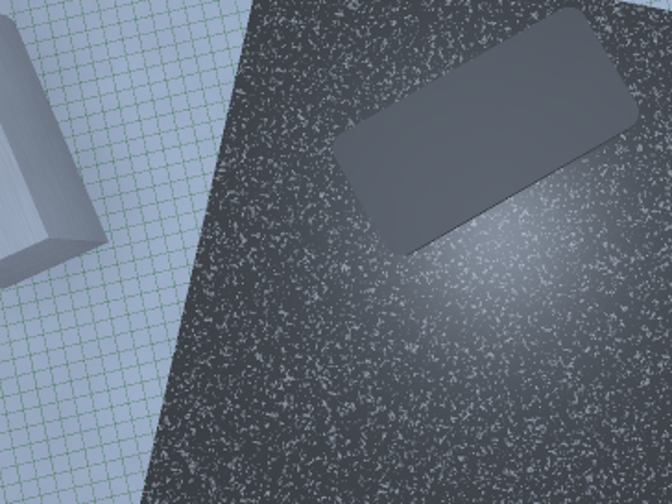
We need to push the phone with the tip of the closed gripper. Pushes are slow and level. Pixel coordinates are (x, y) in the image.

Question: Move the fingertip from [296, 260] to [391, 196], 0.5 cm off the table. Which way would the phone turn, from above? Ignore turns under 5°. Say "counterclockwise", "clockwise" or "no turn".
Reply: no turn
